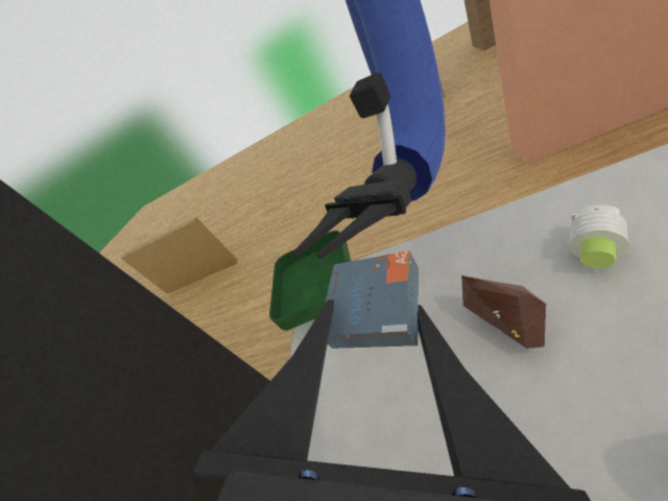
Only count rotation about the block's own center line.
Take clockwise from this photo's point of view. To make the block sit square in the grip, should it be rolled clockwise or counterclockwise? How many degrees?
Clockwise, 27°
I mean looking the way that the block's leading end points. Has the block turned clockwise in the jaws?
No
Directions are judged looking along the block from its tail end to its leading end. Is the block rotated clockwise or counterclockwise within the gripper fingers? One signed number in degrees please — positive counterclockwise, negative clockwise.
27
